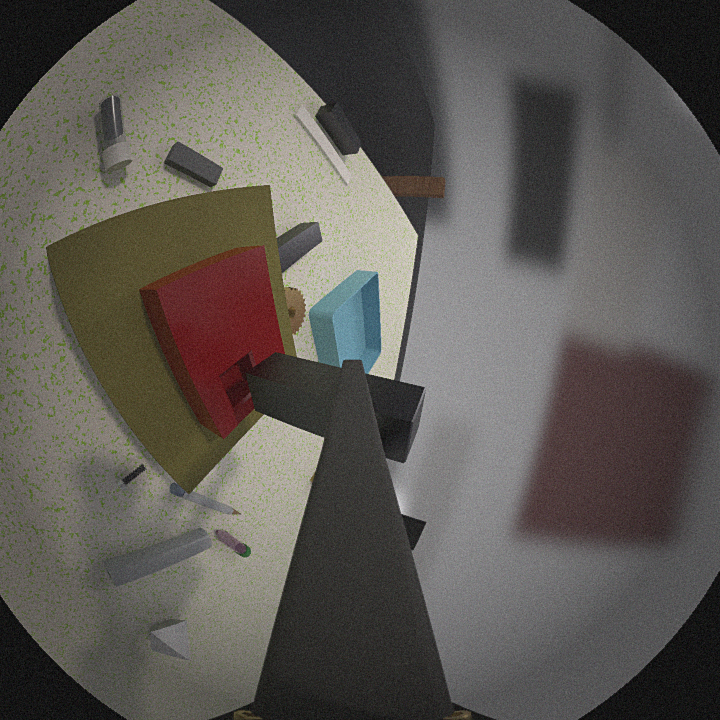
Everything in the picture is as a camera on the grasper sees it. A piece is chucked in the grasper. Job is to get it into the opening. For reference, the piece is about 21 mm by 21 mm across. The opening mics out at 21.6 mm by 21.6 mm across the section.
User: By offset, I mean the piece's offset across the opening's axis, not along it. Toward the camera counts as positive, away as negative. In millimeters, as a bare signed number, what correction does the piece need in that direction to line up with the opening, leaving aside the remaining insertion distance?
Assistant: -4.8
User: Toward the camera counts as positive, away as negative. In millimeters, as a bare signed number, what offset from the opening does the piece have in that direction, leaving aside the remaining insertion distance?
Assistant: 4.8
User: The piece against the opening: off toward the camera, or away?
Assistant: toward the camera
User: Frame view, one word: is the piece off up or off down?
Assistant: up
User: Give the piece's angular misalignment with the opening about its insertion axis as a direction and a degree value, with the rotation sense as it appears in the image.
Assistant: clockwise 7 deg
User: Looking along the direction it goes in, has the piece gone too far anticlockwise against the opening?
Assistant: No
